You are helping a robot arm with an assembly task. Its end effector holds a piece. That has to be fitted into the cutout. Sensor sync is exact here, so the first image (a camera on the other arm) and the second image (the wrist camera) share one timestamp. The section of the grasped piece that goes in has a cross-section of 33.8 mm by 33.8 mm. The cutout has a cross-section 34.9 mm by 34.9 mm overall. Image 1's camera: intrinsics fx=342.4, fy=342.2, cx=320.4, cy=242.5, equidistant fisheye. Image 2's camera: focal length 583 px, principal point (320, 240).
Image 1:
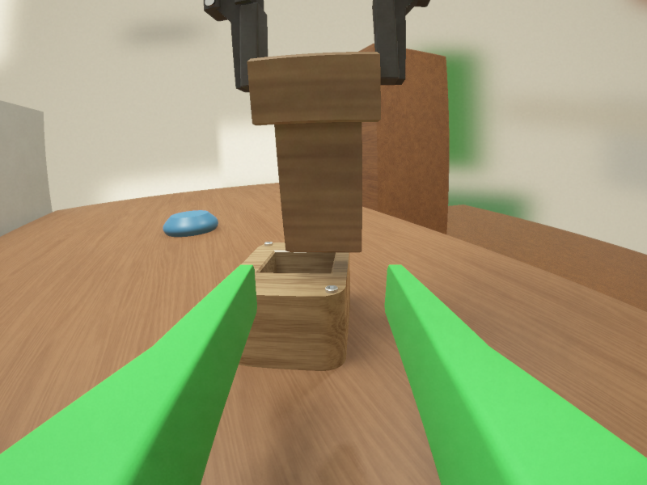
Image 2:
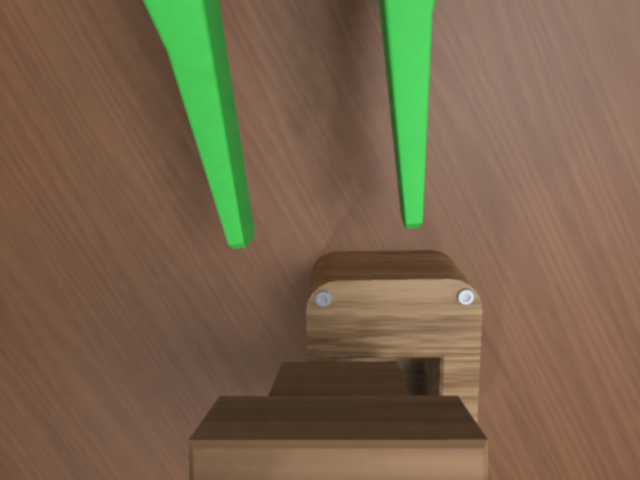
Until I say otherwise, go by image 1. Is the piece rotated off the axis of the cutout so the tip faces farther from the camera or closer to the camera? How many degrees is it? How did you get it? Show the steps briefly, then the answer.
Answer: If it were straight, the piece would be seen about 75° from end-on
It's seen about 64° from end-on
Its rear end leans 75 - 64 = 11° closer to the camera, so its tip points farther from the camera
So: Farther, 11°
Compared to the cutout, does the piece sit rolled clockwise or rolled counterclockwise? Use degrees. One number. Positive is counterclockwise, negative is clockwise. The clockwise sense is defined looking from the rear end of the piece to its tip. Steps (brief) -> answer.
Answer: Across its tip, its midline runs from (294, 236) to (359, 236)
Matched to the cutout, that would run from (294, 236) to (359, 236)
So it's rolled about 0°
So: 0
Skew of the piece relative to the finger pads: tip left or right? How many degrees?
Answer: Left, 1°
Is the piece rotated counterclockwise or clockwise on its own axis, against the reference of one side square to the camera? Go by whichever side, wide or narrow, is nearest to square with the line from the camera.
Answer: Clockwise
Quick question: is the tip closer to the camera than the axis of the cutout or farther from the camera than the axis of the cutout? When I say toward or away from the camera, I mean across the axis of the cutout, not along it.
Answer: Closer
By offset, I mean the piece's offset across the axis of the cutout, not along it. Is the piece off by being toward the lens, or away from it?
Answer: Toward the lens, 7.7 mm.
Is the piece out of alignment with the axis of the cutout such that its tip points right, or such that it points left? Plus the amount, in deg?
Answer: Right, 1°
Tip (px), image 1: (326, 236)
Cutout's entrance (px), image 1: (299, 260)
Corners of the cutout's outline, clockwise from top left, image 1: (275, 250), (335, 250), (330, 272), (258, 272)
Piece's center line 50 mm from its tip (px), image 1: (322, 133)
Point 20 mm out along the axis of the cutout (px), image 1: (297, 222)
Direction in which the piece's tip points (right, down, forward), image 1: [0.04, 0.89, 0.46]
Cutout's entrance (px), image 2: (385, 408)
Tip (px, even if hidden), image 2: (340, 416)
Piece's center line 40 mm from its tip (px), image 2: (339, 473)
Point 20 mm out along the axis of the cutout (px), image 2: (391, 443)
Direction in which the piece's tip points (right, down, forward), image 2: [0.04, -0.03, 1.00]
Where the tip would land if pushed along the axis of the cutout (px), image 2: (339, 393)
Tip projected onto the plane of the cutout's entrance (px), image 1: (327, 264)
